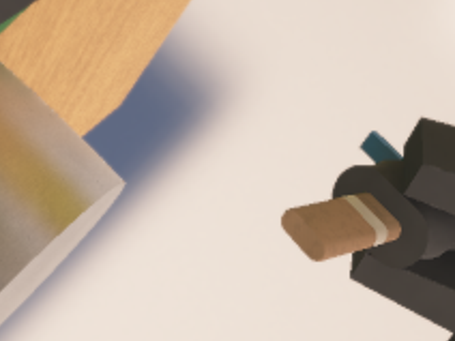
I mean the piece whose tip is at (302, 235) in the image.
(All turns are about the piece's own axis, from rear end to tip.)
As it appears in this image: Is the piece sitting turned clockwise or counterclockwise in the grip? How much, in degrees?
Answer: clockwise, 9°
